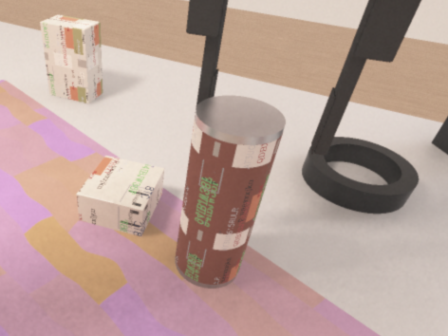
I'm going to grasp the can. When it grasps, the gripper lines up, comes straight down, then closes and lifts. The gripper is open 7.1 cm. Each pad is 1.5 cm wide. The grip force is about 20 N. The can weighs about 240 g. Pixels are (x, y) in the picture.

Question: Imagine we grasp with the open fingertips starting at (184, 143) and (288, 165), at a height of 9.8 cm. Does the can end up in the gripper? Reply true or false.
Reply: true
